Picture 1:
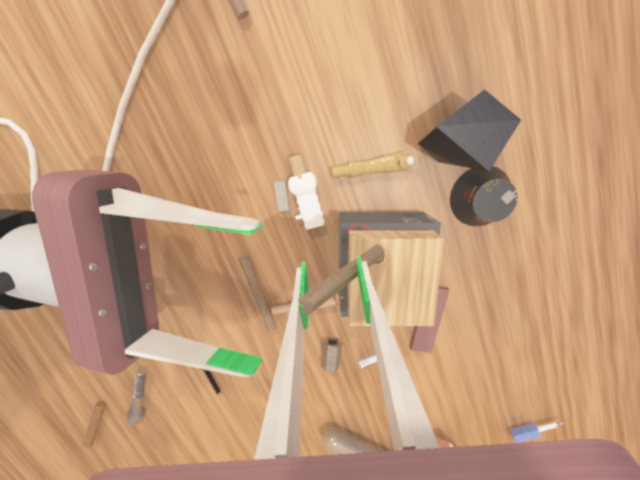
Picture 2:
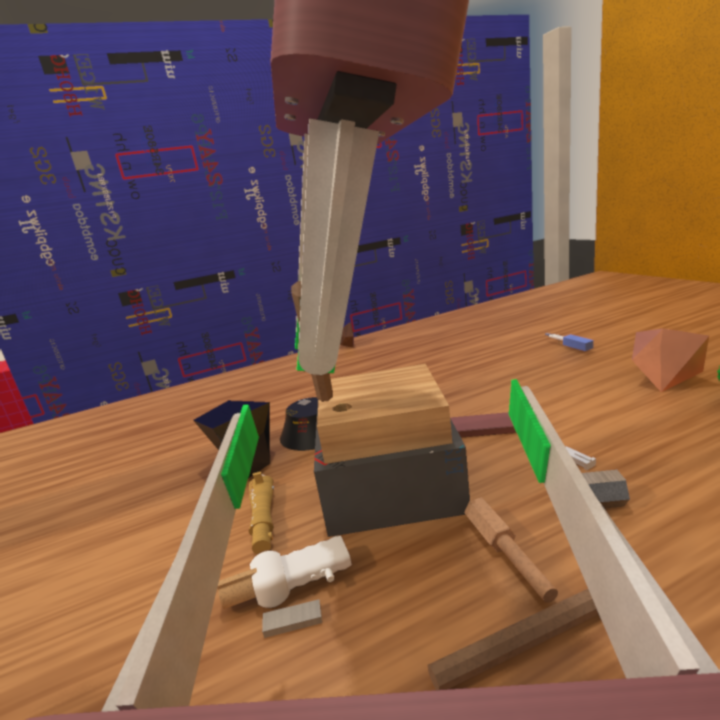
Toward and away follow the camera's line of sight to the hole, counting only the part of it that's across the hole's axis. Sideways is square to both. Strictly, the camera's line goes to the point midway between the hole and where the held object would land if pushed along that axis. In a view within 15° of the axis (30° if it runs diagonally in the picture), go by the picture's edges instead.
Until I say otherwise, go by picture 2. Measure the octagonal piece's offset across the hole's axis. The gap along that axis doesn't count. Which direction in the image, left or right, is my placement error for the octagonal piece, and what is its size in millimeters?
Left, 8.4 mm
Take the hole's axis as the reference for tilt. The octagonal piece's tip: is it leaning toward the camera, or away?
away
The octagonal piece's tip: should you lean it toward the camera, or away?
toward
